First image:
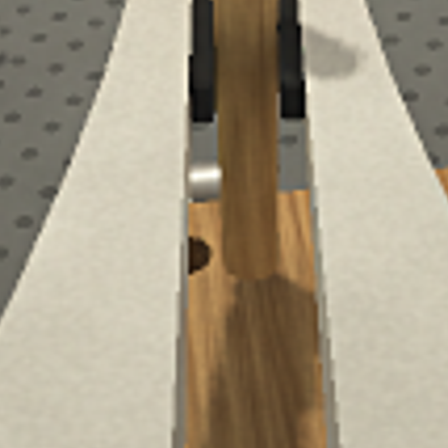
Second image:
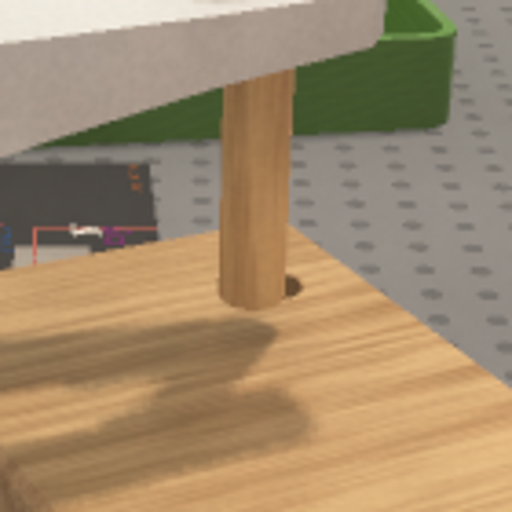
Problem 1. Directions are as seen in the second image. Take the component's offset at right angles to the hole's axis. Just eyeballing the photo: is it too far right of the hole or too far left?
It's too far left.
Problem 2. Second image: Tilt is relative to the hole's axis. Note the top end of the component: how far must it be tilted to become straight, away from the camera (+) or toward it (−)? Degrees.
5°
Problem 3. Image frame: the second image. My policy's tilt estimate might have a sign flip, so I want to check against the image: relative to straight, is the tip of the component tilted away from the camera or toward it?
The tip is tilted away from the camera.
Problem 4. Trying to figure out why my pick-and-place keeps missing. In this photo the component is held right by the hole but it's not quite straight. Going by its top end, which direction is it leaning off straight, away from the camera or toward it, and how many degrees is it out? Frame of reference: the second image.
Toward the camera, 5°
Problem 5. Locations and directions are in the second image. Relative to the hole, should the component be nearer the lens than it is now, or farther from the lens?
Farther
